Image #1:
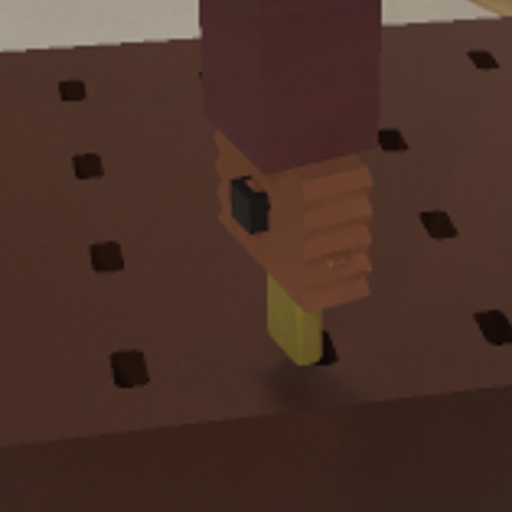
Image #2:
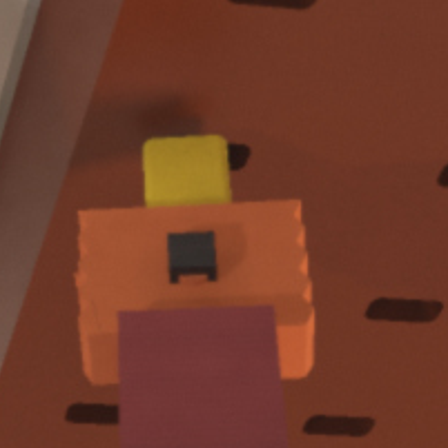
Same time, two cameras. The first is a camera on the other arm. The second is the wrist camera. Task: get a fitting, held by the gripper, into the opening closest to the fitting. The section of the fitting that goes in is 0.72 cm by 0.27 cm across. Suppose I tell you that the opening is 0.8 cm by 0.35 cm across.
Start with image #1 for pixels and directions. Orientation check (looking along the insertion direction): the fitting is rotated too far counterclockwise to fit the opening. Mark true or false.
True

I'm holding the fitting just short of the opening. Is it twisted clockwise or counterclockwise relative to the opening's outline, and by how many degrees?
Counterclockwise, 18 degrees.

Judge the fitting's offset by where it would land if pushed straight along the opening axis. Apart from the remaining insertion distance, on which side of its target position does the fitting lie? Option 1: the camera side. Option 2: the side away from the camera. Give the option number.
1

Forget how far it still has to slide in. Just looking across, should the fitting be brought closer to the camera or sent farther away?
farther away

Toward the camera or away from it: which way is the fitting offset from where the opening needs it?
Toward

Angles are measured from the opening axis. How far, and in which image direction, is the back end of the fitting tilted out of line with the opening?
3° to the right

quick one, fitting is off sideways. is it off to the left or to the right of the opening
to the left

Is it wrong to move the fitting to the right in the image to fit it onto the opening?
No

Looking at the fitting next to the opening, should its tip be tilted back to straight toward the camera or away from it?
Its tip should be tilted back toward the camera.

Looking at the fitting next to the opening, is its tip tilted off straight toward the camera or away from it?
Its tip is tilted off away from the camera.

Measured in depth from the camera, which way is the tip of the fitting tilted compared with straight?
Away from the camera
